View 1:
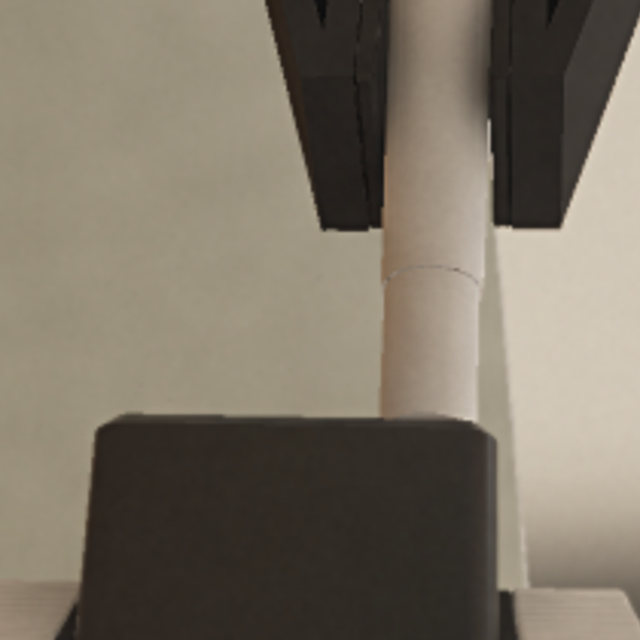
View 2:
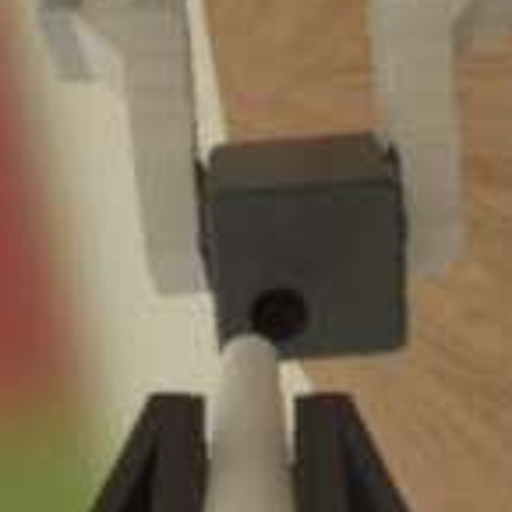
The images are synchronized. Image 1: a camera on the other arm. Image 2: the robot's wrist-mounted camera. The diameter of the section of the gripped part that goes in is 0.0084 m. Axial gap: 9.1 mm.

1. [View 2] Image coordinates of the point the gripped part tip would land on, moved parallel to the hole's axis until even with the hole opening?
(248, 336)
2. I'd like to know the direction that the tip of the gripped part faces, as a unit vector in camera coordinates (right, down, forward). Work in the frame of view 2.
[0.00, -0.42, 0.91]
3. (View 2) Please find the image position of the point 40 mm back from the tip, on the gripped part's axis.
(249, 502)
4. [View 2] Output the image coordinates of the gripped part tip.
(249, 361)
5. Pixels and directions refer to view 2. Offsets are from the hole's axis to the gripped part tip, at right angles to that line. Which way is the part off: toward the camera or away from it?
Away from the camera, 3.0 mm.
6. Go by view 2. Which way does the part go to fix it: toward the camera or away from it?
Toward the camera, 3.0 mm.
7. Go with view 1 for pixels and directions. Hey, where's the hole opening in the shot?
(367, 515)
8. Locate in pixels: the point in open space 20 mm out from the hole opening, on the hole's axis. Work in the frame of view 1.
(373, 302)
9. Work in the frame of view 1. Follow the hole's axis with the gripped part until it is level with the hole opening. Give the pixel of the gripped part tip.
(425, 530)
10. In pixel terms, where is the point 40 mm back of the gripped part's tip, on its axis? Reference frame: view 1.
(440, 48)
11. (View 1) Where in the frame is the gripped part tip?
(427, 433)
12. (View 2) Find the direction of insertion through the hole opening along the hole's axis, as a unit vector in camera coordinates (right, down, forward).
[-0.02, -0.44, 0.90]
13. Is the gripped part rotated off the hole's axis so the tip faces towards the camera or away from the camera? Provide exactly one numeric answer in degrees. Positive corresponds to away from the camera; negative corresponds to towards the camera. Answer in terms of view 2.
1.0
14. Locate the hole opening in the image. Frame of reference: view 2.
(278, 315)
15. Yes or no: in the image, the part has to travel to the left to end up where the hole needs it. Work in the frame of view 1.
Yes
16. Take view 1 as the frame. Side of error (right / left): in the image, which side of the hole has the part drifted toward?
Right
